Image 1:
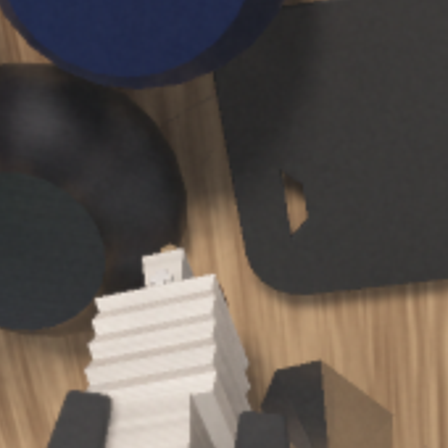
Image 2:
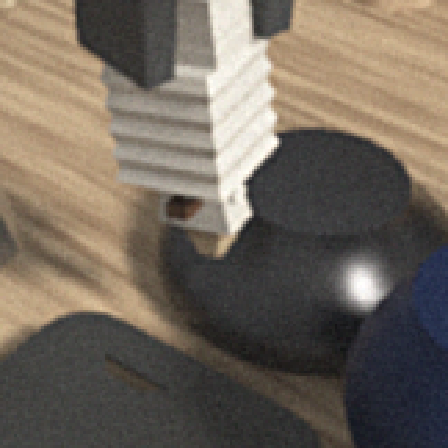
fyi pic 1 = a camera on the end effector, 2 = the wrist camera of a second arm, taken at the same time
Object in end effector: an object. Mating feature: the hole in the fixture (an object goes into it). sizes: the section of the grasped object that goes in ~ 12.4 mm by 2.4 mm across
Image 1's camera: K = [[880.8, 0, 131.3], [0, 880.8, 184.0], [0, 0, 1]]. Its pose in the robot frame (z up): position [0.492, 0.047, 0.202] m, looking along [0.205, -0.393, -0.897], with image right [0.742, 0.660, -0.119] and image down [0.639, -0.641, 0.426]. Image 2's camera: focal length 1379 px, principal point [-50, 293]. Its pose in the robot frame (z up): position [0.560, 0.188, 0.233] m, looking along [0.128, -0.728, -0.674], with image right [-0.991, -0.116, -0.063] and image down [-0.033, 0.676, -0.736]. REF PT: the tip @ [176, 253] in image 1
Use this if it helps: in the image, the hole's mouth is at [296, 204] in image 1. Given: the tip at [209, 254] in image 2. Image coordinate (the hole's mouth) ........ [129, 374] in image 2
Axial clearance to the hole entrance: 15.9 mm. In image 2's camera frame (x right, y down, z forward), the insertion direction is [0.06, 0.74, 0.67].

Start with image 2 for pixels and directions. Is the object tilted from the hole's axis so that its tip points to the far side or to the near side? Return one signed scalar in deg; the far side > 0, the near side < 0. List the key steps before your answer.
If it were straight, the object would be seen about 49° from end-on
It's seen about 55° from end-on
Its tail end leans 55 - 49 = 6° to the far side, so its tip points to the near side
Answer: -6
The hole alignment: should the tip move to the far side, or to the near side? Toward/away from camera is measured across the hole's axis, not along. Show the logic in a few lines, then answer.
Image 2: tip at [209, 254], hole at [129, 374]
Image 1: tip at [176, 253], hole at [296, 204]
Let g be the gap along the axis, d the offset away from image 2's camera, and s the offset to the right in image 2
s ≈ 14.3 mm
In image 2 it looks 24.9 mm out along the axis: 0.7 g + 0.72 d - 0.03 s = 24.9
In image 1 it looks -24.4 mm across the axis (right is positive): -0.81 d - 0.59 s = -24.4
Solving: g = 15.9 mm, d = 19.7 mm
Answer: near side
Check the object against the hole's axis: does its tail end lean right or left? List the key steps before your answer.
Tip at [209, 254]
50 mm back along its center line: [180, 29]
If it were straight, that would be at [227, 40]
The difference has a component of 47.0 px left
At about 5.67 px/mm, that's 47.0 / 5.67 = 8.3 mm
Its tail end leans asin(8.3 / 50) = 10° that way, so its tip points right
Answer: left
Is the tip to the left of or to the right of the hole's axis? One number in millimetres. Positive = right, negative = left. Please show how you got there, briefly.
Tip at [209, 254], hole at [129, 374]
Gap along the axis ≈ 15.9 mm
Pushed straight in, it lands at [204, 311]
Its miss has a component of 70.5 px right
Scale that way ≈ 4.94 px/mm
Offset = 70.5 / 4.94 = 14.3 mm
Answer: +14.3
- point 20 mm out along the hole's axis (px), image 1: [301, 251]
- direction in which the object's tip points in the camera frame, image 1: [0.07, -0.59, 0.81]
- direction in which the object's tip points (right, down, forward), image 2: [0.21, 0.80, 0.56]
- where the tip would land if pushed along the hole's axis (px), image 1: [182, 216]
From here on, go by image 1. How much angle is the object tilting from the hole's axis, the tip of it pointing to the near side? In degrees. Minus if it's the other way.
+11
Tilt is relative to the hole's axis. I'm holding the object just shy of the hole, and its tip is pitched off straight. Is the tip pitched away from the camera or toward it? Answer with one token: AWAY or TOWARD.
TOWARD
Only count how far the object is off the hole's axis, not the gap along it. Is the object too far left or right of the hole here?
left
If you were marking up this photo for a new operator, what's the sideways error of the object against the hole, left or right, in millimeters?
Left, 24.2 mm
